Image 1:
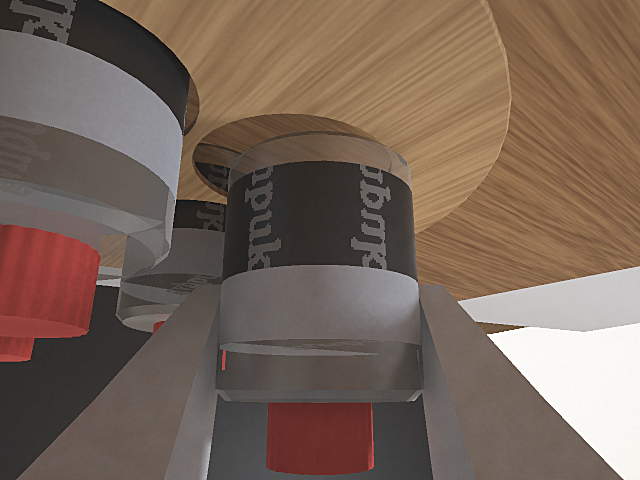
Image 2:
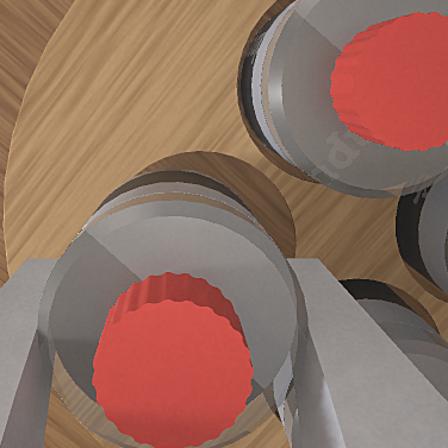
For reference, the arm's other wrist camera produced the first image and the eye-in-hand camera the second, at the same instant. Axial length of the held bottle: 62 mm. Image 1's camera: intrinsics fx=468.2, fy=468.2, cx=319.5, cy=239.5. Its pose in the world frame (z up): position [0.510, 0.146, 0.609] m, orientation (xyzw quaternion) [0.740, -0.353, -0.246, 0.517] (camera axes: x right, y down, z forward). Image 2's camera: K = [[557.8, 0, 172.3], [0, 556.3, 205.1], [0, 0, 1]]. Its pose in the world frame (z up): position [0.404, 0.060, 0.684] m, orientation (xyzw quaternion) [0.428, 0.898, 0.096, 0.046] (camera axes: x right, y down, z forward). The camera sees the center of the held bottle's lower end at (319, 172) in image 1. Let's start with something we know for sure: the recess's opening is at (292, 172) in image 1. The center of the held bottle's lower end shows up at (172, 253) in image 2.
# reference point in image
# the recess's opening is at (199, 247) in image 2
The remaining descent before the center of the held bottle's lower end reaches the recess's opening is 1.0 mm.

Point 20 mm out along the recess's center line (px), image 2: (204, 275)
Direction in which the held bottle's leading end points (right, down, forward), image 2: [0.00, -0.17, 0.99]
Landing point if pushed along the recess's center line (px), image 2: (172, 252)
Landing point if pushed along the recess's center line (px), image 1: (319, 169)
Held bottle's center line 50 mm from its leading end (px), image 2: (172, 338)
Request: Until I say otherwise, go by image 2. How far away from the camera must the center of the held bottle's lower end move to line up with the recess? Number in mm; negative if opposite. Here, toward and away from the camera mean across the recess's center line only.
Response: -0.8
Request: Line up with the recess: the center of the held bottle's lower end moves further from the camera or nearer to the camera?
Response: Nearer
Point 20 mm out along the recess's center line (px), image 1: (291, 252)
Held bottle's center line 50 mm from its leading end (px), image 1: (319, 399)
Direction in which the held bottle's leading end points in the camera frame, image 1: [0.00, -0.95, 0.30]
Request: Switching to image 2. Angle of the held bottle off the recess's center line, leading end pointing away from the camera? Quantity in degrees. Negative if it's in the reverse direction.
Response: 3
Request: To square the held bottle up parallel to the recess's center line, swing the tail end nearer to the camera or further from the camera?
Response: Further
